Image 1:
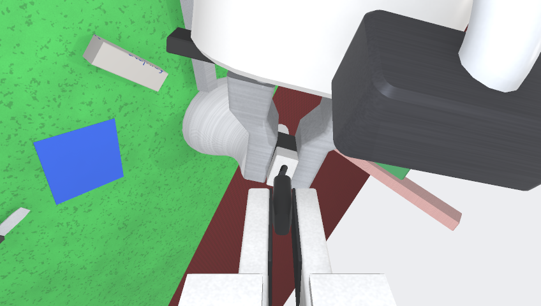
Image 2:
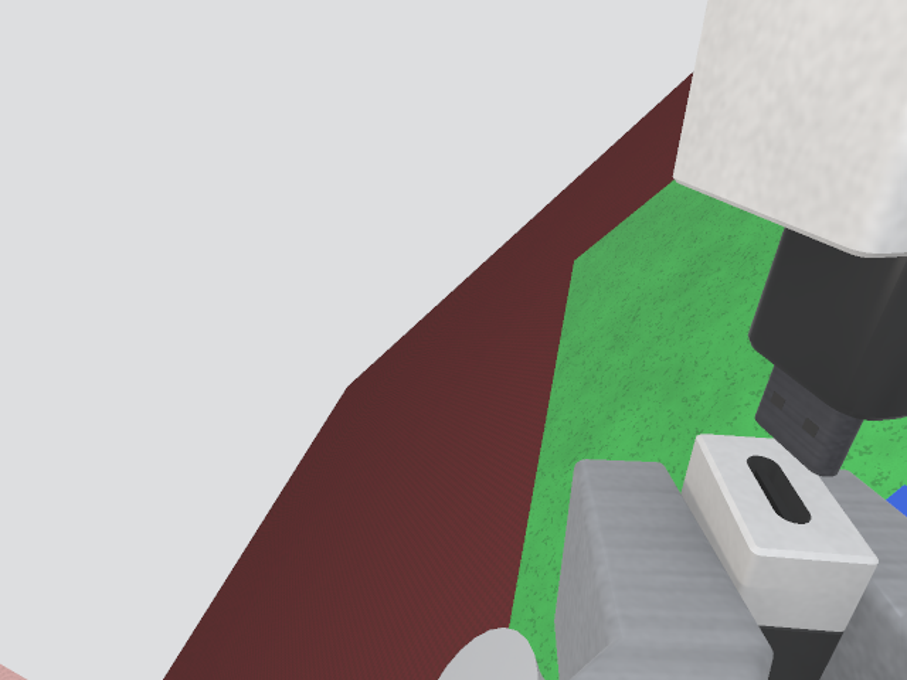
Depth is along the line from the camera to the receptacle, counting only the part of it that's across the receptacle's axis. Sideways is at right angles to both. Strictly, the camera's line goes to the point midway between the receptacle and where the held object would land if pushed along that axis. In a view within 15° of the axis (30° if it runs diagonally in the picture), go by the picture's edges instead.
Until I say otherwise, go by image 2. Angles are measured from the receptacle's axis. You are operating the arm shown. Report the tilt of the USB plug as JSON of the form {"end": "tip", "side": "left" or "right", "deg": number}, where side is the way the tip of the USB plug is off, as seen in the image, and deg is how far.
{"end": "tip", "side": "left", "deg": 2}
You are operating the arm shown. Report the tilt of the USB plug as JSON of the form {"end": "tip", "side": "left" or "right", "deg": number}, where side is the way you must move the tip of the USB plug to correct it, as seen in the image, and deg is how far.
{"end": "tip", "side": "right", "deg": 2}
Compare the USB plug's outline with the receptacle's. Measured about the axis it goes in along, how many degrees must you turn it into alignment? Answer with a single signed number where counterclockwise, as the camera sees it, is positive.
-17 degrees
